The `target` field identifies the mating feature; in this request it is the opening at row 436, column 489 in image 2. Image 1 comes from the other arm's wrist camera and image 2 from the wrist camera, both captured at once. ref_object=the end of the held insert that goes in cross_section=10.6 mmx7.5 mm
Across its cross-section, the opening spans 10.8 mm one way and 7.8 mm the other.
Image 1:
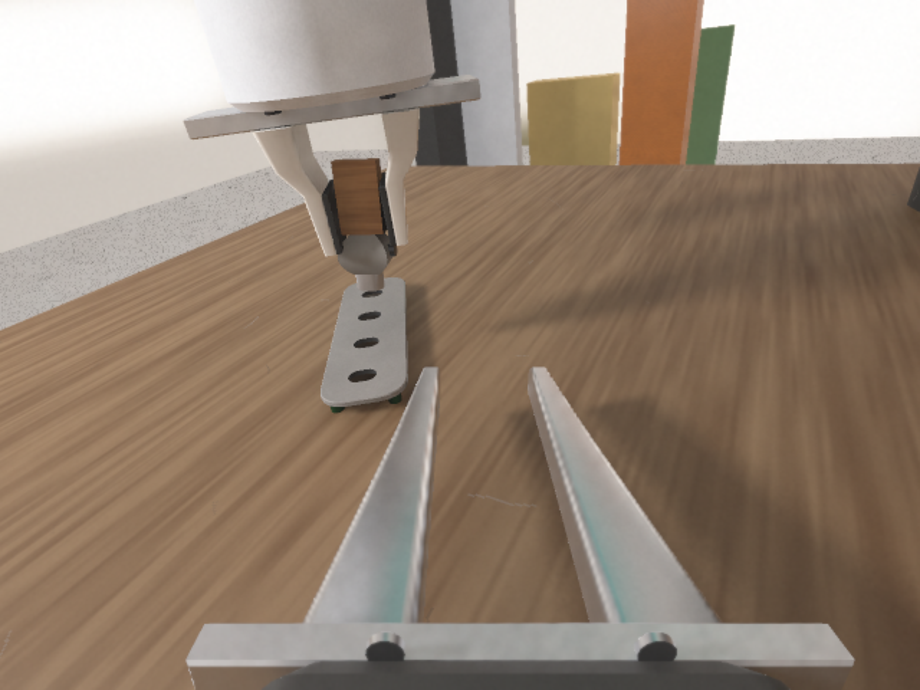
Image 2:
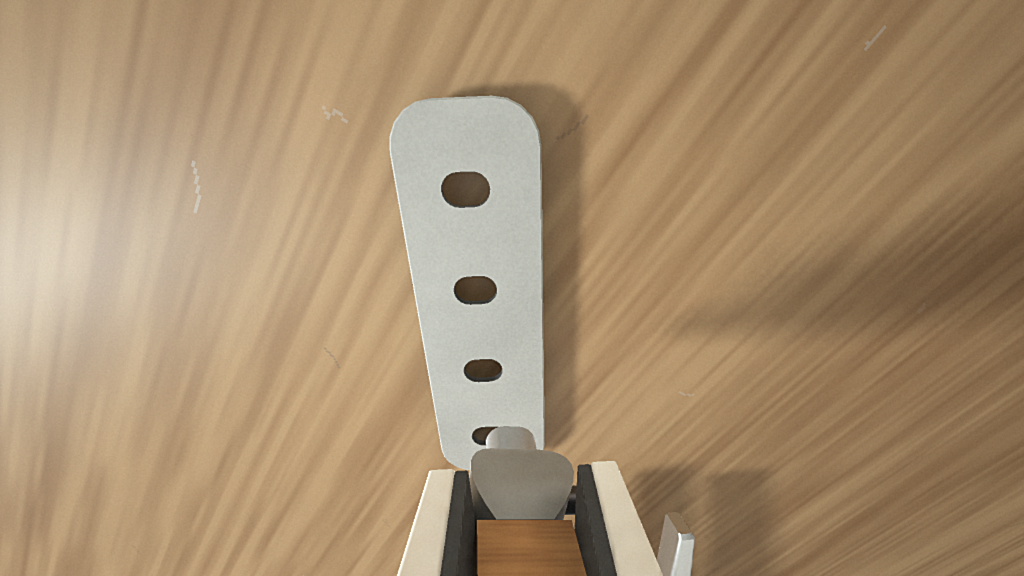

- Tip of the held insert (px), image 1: (371, 287)
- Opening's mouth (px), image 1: (362, 375)
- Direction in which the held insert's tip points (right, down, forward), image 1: [0.04, 0.89, 0.45]
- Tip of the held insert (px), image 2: (510, 439)
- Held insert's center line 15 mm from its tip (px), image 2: (517, 499)
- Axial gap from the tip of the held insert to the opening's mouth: 24.2 mm
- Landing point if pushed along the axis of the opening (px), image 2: (509, 371)
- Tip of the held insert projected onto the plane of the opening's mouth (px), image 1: (383, 340)
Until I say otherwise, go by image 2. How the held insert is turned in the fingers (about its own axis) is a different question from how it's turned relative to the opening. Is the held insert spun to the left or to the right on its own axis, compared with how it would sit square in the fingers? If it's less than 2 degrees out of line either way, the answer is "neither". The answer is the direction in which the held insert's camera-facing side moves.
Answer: Right
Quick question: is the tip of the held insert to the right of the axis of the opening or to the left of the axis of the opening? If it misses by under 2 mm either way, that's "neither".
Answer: Right
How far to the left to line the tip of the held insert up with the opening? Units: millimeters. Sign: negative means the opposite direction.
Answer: 5.3
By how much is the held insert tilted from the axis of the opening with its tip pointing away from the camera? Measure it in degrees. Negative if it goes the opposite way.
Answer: 4
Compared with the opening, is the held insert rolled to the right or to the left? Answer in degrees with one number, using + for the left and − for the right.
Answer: -11
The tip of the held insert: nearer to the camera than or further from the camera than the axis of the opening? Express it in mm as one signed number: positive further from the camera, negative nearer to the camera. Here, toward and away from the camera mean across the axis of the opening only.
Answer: -24.4
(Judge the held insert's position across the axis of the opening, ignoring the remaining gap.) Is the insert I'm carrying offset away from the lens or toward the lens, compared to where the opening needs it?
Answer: It's offset toward the lens.
